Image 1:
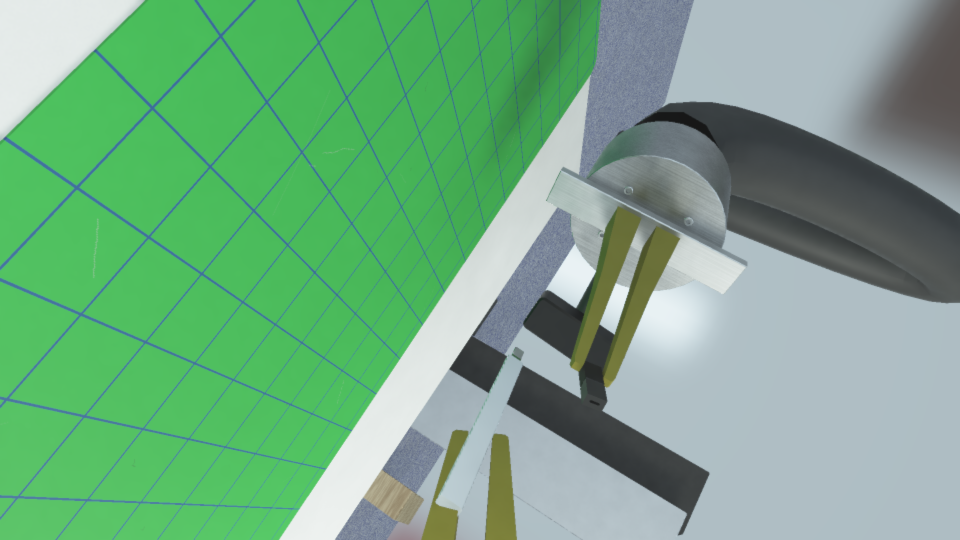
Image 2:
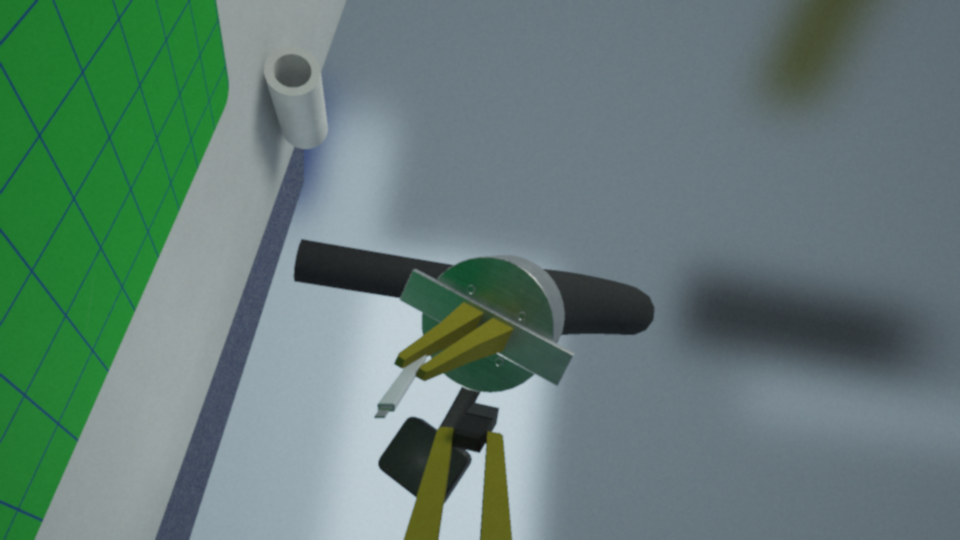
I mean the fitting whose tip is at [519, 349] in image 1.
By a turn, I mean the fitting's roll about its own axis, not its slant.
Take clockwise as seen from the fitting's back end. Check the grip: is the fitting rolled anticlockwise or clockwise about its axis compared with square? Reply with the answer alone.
clockwise
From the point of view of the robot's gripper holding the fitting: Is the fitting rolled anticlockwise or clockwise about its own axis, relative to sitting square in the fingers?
clockwise
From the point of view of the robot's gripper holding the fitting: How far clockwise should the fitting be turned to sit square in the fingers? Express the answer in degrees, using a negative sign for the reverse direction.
-25.9
